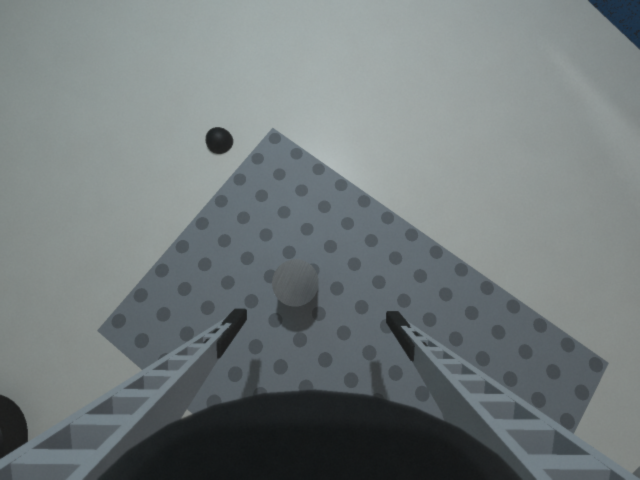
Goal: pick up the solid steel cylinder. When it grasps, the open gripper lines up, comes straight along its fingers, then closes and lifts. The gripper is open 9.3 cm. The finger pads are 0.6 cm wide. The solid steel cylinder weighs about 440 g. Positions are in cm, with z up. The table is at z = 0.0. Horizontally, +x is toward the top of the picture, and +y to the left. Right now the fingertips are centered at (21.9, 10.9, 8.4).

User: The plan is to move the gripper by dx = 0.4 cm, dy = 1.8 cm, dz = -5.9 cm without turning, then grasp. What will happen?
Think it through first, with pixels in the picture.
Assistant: Open fingertips: (246, 300) and (347, 302)
Their height above the table: 2.5 cm
Way in: clear.
The fingers overlap it by 2.0 cm from their tips.
They meet a corner or a slope.
That's too steep for friction to hold.
Answer: It slips out as the fingers close.
